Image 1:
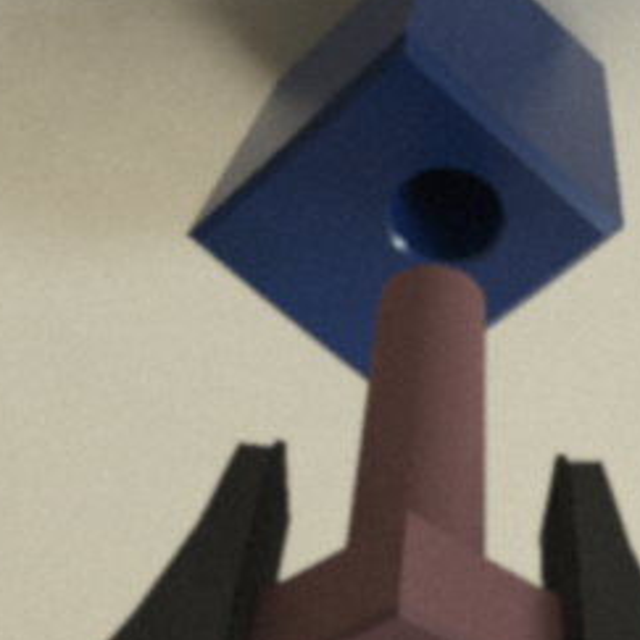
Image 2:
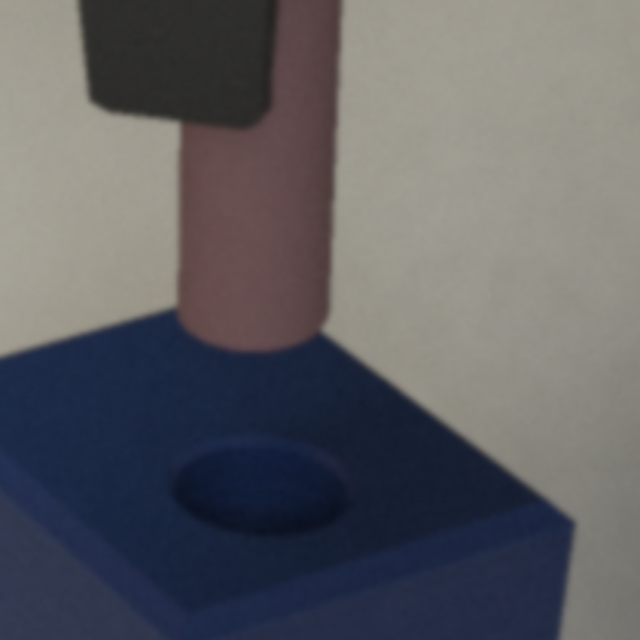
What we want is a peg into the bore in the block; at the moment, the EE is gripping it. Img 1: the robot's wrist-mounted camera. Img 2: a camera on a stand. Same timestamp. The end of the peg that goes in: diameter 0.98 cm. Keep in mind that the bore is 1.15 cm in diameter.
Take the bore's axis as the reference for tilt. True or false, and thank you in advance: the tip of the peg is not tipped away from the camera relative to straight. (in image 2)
False

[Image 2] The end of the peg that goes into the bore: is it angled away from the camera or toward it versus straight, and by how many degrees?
Away from the camera, 4.0°

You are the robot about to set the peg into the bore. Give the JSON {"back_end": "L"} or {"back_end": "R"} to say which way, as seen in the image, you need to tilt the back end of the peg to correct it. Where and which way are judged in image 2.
{"back_end": "R"}

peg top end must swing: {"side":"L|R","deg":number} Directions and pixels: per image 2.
{"side":"R","deg":2.7}

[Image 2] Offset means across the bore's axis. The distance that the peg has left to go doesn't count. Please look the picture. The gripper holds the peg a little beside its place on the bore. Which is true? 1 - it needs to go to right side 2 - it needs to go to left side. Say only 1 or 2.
1

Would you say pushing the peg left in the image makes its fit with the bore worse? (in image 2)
Yes
